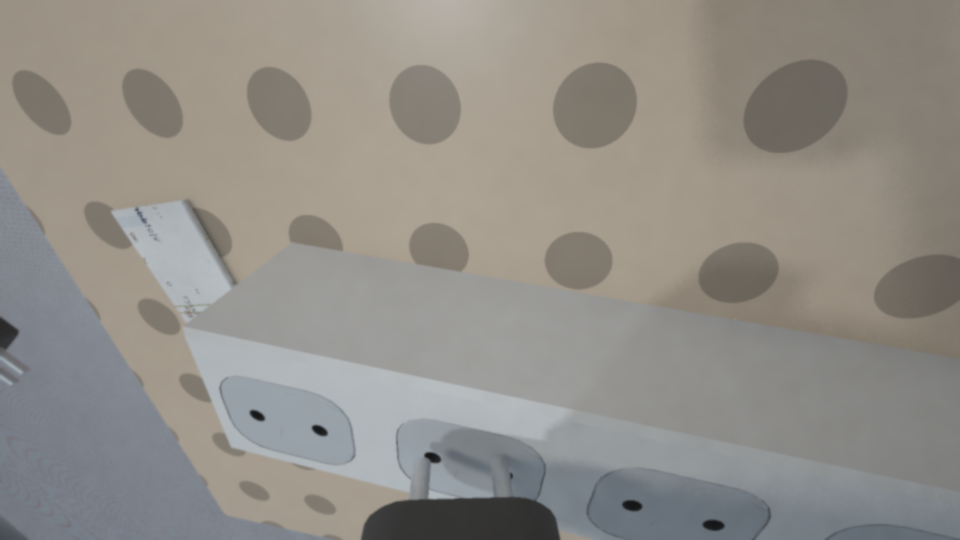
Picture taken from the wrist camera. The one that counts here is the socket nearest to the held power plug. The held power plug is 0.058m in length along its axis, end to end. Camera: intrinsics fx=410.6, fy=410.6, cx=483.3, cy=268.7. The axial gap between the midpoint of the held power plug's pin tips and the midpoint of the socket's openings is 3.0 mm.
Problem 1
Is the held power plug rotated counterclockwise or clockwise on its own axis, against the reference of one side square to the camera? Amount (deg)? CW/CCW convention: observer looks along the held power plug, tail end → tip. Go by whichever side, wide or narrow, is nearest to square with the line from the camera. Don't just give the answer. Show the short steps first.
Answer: Across its tip, its midline runs from [413, 462] to [507, 460]
Square to the camera, that would run from [413, 462] to [507, 459]
So it's rolled about 0°
=> 0°
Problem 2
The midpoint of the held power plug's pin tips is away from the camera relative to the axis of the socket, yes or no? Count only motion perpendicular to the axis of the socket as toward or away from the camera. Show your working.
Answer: Tip at [461, 461], socket at [467, 466]
Gap along the axis ≈ 3.0 mm
Pushed straight in, it lands at [464, 450]
Its miss has a component of 14.0 px toward the camera
Scale that way ≈ 2.3 px/mm
Offset = 14.0 / 2.3 = 6.1 mm
=> No
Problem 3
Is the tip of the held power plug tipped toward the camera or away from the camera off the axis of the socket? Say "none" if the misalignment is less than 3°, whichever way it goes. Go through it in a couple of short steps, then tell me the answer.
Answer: Tip at [461, 461]
10 mm back along its center line: [461, 499]
If it were straight, that would be at [450, 500]
The difference has a component of 3.5 px toward the camera
At about 2.37 px/mm, that's 3.5 / 2.37 = 1.5 mm
Its tail end leans asin(1.5 / 10) = 9° that way, so its tip points away from the camera
=> Away
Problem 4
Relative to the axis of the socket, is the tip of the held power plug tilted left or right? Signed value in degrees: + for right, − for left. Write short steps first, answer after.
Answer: Tip at [461, 461]
10 mm back along its center line: [461, 499]
If it were straight, that would be at [450, 500]
The difference has a component of 10.3 px right
At about 4.46 px/mm, that's 10.3 / 4.46 = 2.3 mm
Its tail end leans asin(2.3 / 10) = 13° that way, so its tip points left
=> -13
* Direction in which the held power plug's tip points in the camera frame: [-0.05, -0.43, 0.90]
